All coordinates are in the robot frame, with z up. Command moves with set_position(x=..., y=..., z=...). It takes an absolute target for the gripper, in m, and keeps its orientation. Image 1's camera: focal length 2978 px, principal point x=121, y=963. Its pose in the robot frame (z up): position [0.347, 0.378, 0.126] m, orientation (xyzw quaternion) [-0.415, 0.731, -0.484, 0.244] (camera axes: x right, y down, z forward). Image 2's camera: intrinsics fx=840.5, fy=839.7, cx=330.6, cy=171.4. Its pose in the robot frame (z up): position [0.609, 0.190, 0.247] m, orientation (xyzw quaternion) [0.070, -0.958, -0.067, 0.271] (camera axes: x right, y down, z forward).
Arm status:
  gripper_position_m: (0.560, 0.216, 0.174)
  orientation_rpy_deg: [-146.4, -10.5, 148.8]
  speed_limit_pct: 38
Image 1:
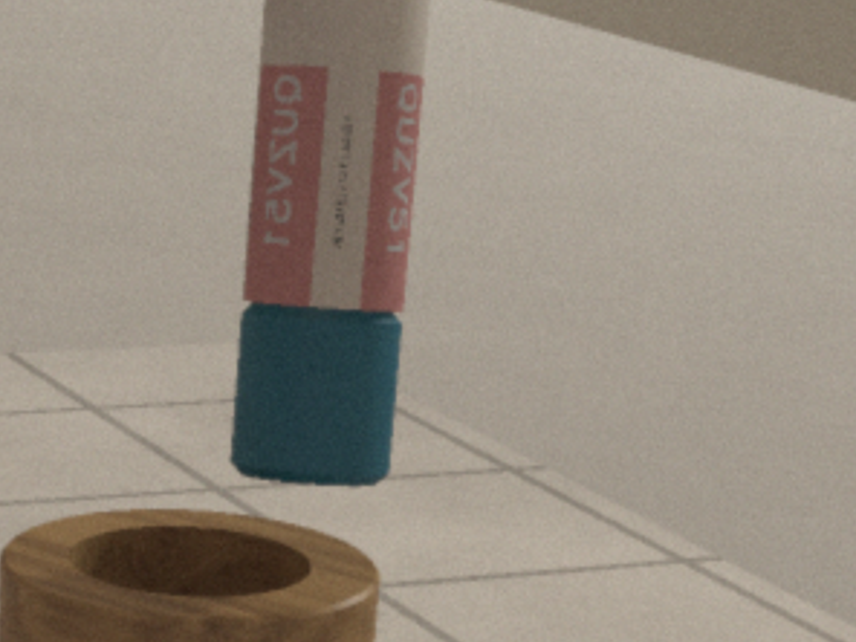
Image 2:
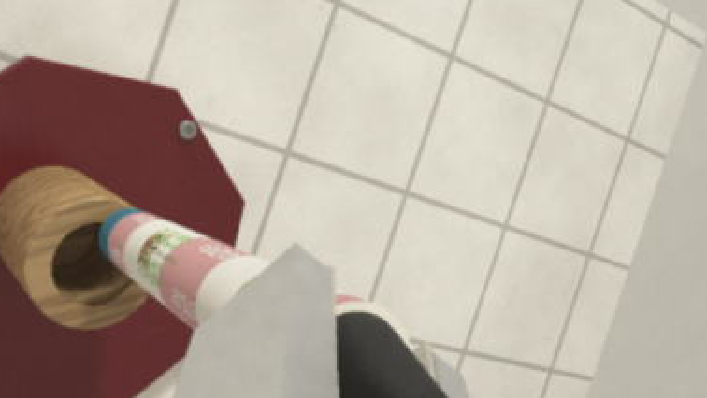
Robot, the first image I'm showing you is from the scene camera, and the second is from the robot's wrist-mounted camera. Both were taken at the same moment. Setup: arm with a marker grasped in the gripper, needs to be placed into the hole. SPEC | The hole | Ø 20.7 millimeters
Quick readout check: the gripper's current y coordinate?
0.216
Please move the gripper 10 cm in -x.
set_position(x=0.460, y=0.216, z=0.174)
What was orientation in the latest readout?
[-146.4, -10.5, 148.8]
